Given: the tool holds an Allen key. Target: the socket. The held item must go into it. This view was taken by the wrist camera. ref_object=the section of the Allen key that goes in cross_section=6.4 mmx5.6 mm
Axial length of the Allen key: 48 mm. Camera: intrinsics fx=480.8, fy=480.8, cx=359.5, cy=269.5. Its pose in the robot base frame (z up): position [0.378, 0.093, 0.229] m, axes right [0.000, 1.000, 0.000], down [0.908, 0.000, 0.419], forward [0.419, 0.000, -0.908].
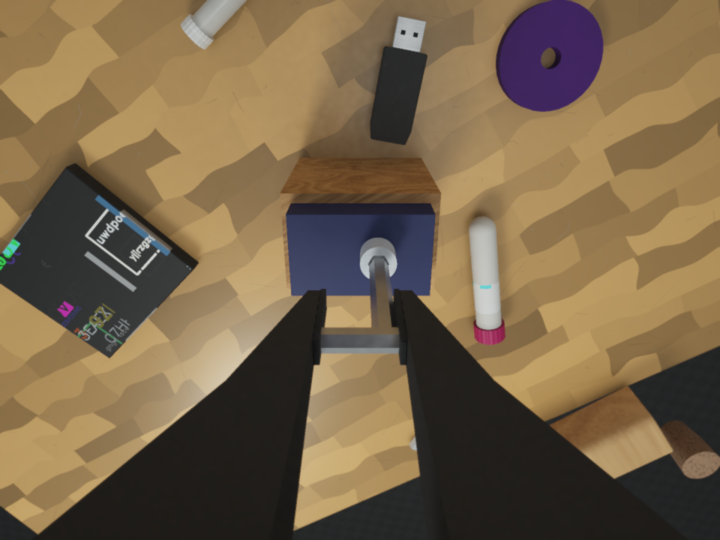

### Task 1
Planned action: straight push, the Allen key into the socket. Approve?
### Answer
Yes. It's lined up and straight, so push it straight in.
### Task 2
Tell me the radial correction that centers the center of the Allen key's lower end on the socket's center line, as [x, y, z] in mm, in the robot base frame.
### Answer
[0.2, 0.0, 0.0]
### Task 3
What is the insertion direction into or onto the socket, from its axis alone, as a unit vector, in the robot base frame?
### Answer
[0.00, 0.00, -1.00]
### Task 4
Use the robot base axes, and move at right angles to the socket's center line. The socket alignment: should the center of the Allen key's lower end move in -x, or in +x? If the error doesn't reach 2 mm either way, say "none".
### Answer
none
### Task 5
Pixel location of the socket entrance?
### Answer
[378, 264]
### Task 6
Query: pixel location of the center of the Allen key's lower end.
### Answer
[378, 265]
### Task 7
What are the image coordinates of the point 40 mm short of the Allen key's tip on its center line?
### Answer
[384, 330]
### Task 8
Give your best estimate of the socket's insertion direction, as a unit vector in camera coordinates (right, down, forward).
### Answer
[0.00, -0.42, 0.91]
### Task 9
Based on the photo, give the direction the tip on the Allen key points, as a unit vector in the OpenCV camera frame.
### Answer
[0.00, -0.42, 0.91]
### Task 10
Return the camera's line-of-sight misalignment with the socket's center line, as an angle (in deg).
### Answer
24.2 degrees
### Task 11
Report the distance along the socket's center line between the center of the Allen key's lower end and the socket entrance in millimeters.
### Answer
1.8 mm
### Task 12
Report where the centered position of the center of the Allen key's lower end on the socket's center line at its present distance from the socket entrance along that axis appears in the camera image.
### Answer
[378, 266]
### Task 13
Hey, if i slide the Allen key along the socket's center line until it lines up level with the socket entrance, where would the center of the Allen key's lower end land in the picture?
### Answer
[378, 263]
